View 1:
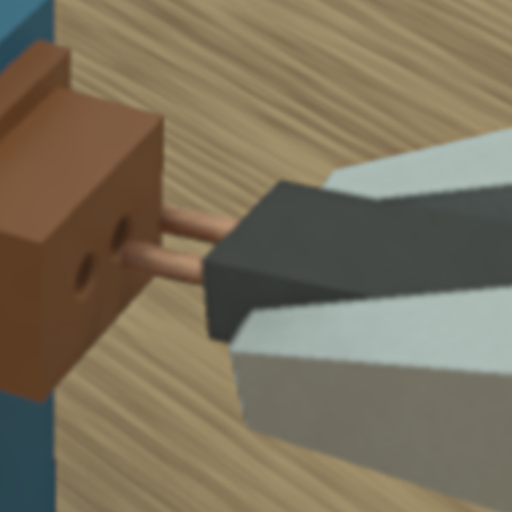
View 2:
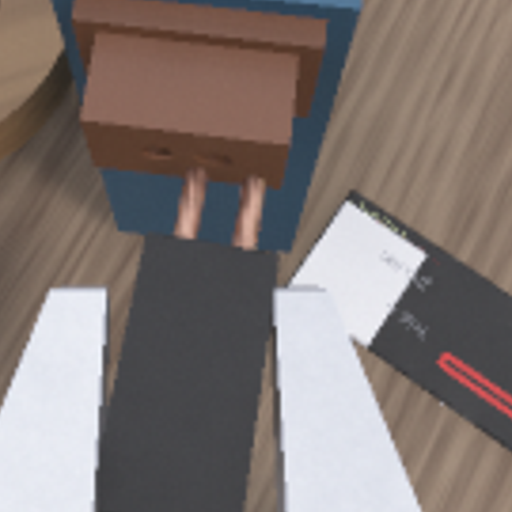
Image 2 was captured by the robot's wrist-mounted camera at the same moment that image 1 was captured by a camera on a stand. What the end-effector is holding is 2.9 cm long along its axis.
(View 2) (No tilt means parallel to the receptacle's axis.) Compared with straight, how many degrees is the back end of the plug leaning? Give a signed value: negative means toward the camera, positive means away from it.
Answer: -6.6°

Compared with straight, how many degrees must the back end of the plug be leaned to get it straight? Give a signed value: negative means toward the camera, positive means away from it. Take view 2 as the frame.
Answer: +6.6°

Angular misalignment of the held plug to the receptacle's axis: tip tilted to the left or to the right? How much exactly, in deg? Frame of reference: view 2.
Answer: Right, 2.9 degrees

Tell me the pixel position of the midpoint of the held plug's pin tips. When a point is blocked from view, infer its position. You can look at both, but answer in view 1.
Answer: (147, 237)

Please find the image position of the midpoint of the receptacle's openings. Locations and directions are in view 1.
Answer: (104, 256)

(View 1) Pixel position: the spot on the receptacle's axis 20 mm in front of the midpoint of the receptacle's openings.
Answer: (382, 340)

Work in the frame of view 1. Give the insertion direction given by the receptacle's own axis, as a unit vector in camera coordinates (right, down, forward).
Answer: [-0.87, -0.21, 0.44]

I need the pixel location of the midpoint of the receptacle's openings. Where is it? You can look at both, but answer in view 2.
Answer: (185, 156)

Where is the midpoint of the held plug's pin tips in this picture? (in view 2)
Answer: (226, 176)

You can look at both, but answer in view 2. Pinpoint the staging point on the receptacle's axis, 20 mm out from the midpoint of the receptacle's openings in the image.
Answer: (152, 391)

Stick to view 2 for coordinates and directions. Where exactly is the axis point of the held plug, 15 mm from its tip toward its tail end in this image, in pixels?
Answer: (196, 345)

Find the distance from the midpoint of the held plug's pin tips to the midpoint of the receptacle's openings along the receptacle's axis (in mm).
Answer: 1.3 mm

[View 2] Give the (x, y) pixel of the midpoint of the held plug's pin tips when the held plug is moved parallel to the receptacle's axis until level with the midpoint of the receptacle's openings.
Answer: (227, 162)

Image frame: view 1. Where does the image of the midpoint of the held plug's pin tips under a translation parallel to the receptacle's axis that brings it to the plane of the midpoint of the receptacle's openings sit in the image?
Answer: (129, 232)

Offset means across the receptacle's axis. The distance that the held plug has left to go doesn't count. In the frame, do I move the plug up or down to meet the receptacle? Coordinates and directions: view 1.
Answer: down

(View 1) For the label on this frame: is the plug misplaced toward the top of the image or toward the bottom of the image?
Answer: Top
